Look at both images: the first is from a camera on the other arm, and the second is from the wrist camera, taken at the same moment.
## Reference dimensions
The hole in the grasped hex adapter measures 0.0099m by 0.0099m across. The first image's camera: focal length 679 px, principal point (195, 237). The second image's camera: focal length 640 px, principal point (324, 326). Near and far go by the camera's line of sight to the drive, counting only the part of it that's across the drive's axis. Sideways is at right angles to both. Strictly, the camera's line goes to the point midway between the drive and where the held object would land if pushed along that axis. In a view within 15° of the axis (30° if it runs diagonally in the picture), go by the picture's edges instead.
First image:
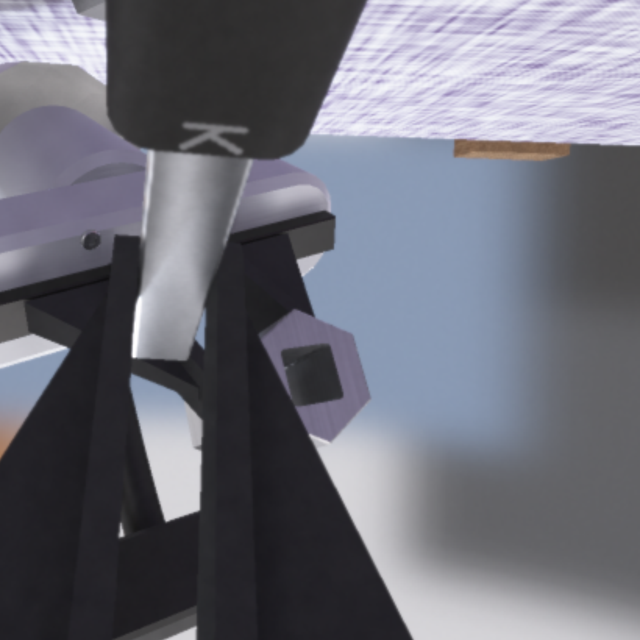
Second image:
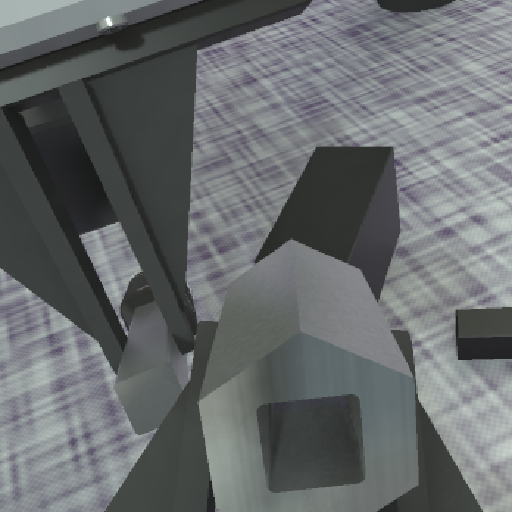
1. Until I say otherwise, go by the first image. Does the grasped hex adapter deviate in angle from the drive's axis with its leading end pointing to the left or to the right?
right
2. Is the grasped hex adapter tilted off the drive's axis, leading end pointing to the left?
no
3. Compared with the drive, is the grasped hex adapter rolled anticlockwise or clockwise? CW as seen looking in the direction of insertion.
clockwise
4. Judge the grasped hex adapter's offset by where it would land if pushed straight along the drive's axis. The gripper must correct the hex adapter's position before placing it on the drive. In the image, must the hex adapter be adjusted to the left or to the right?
To the left
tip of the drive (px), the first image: (161, 331)
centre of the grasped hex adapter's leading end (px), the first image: (312, 374)
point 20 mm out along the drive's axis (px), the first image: (154, 366)
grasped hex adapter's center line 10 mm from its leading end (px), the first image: (288, 385)
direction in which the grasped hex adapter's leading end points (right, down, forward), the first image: [0.30, -0.39, -0.87]
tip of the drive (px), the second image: (153, 399)
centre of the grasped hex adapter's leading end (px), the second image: (298, 312)
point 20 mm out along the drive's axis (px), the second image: (149, 448)
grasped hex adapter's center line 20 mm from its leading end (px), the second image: (304, 361)
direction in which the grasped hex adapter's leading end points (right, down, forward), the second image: [-0.07, -0.33, 0.94]
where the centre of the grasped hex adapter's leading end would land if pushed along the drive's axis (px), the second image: (295, 308)
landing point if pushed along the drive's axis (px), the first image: (317, 368)
